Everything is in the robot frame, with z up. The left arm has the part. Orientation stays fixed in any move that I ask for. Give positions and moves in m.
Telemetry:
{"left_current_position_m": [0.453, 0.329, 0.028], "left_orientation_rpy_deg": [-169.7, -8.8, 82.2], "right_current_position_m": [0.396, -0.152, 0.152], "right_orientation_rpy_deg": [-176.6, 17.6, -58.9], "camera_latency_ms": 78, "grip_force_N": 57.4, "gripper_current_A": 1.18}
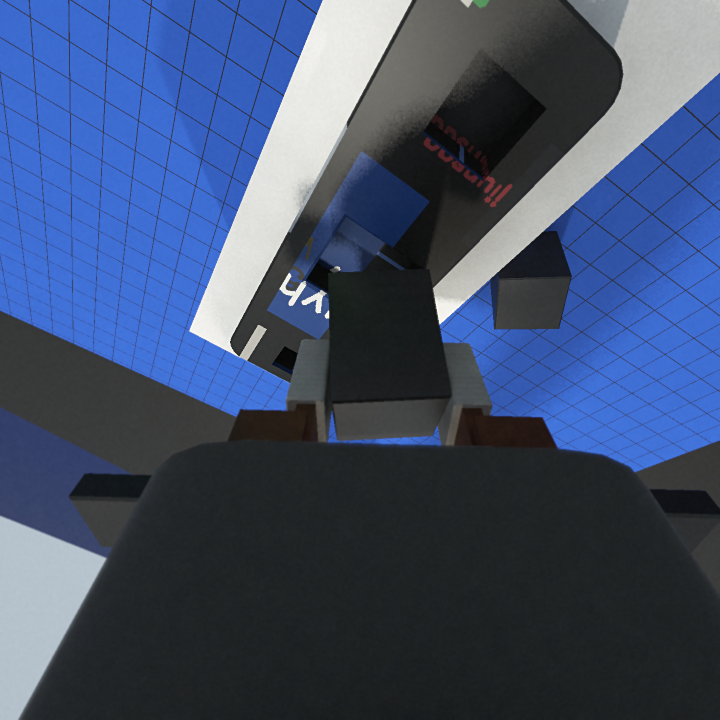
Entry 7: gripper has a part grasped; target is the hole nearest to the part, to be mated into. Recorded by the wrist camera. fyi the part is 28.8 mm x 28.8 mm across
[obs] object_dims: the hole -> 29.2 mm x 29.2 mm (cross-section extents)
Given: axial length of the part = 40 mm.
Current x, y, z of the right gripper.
[0.396, -0.152, 0.152]
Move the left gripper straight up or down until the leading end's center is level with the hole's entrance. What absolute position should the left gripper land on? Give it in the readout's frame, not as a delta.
[0.453, 0.329, 0.016]
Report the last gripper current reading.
1.18 A
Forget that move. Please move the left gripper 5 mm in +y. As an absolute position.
[0.453, 0.334, 0.028]
